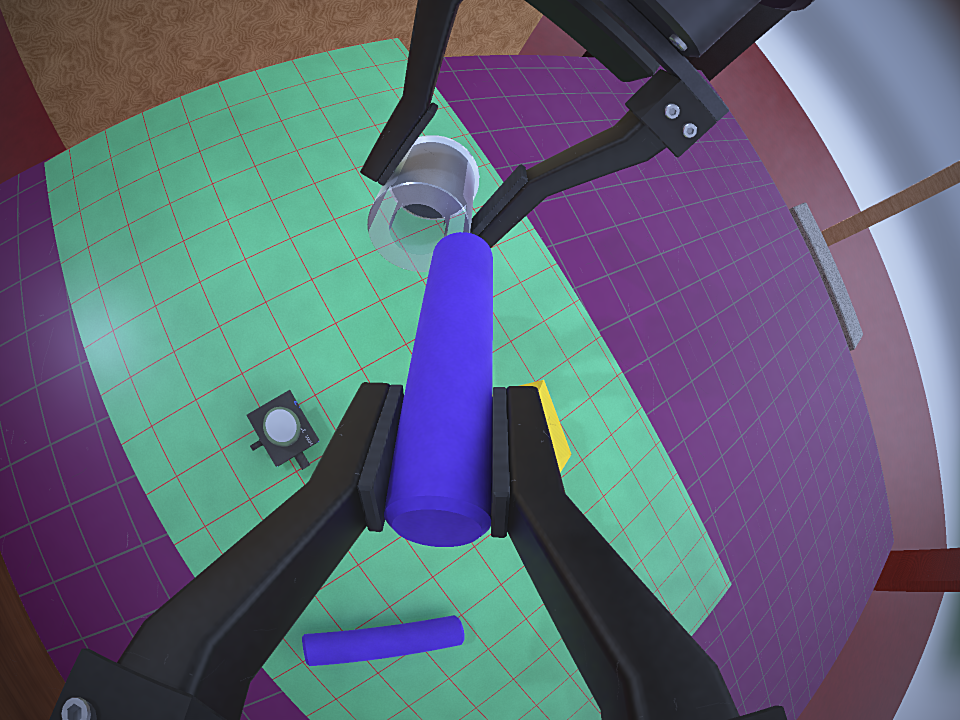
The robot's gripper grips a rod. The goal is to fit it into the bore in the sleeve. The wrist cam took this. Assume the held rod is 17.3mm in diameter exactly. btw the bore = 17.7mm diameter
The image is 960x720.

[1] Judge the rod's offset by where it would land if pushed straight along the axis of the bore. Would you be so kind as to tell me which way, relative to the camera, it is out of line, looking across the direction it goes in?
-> Away from the camera

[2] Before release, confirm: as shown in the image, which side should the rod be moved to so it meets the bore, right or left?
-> Left

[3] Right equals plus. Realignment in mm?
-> -14.4 mm

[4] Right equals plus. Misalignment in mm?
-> 14.4 mm

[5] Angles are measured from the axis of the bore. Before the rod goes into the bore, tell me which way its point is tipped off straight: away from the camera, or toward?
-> Away

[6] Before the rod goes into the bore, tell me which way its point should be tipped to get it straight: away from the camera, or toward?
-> Toward
